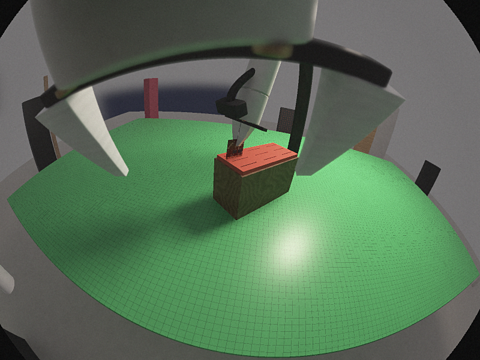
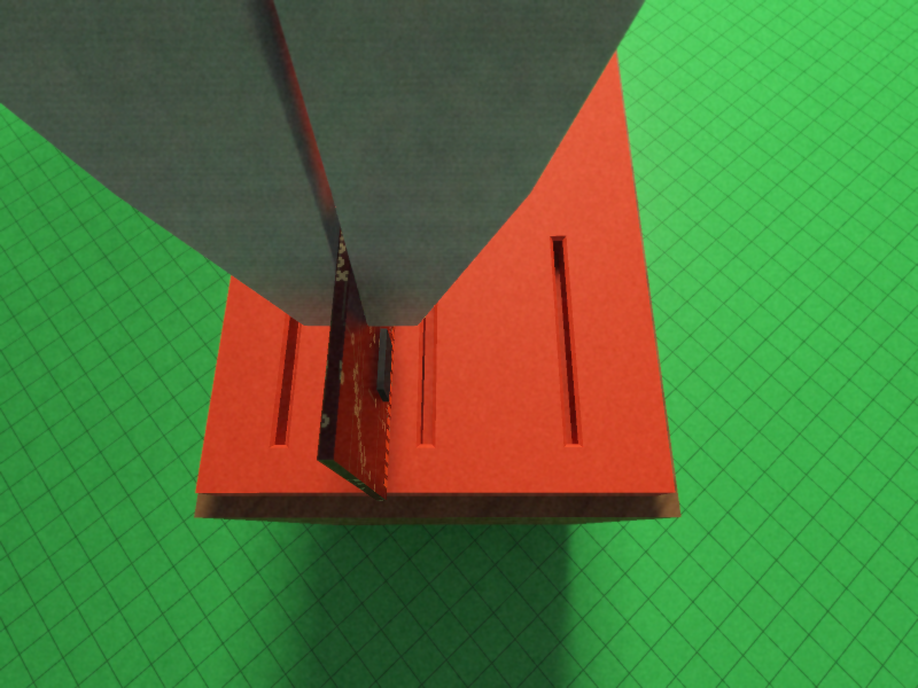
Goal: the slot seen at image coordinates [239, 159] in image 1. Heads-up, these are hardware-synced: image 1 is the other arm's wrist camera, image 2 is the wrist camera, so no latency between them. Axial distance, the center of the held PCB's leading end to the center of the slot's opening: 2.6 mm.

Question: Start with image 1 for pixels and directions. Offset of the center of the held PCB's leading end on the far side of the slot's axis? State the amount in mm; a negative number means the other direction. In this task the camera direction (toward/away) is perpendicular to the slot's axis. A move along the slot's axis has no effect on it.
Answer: -2
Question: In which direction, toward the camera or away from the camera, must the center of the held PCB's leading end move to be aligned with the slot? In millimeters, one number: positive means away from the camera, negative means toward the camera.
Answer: +2
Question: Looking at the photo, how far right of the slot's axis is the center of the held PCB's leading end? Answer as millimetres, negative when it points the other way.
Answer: -12
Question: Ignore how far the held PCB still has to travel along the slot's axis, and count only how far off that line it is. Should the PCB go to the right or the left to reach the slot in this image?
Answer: The right
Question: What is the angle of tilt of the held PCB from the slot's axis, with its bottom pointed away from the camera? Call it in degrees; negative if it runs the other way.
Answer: -1
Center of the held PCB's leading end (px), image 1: x=234, y=157
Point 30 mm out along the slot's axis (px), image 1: x=241, y=145
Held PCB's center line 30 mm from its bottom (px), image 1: x=236, y=143
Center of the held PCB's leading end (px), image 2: x=387, y=381
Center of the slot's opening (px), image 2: x=428, y=334
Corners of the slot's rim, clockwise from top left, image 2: x=425, y=239, x=435, y=239, x=431, y=443, x=420, y=443
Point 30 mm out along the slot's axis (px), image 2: x=413, y=254
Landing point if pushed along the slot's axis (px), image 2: x=389, y=385
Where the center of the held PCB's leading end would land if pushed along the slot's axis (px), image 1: x=233, y=158
